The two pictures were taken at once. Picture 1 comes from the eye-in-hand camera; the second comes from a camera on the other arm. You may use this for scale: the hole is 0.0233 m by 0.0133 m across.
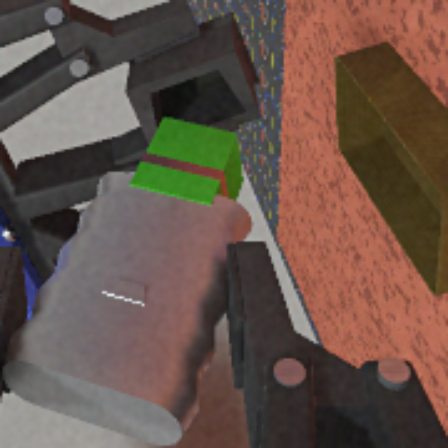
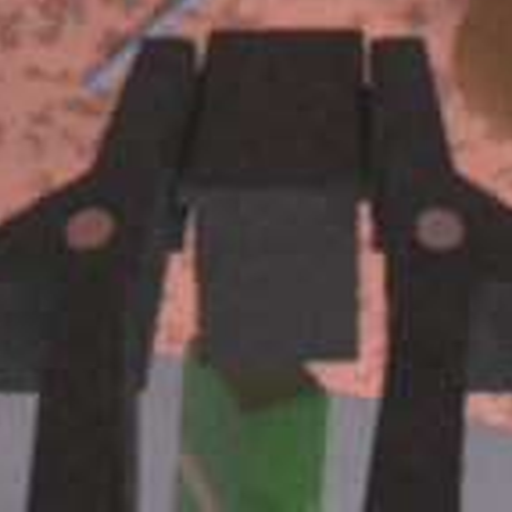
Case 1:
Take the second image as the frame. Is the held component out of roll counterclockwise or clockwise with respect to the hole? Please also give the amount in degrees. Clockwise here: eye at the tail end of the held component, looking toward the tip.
25° clockwise
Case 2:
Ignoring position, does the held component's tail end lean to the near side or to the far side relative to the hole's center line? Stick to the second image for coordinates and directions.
Near side
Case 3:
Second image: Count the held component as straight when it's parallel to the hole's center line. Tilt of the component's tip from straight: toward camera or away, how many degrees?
Away, 19°
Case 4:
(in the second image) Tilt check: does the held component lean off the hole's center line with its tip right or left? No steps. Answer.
Right
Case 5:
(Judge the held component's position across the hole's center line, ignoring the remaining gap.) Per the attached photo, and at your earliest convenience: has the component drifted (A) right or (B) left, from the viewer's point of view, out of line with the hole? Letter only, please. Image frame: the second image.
B
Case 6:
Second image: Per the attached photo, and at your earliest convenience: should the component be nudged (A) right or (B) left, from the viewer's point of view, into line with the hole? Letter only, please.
A
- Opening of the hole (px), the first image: (193, 104)
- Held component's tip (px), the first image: (199, 145)
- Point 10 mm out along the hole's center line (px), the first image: (193, 123)
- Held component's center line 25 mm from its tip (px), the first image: (166, 223)
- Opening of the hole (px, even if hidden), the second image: (283, 269)
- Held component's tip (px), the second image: (258, 364)
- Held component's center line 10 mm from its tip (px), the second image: (252, 447)
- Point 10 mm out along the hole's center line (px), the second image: (284, 335)
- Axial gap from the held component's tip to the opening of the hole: 14 mm
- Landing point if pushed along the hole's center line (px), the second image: (256, 270)
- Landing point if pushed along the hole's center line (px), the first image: (198, 116)
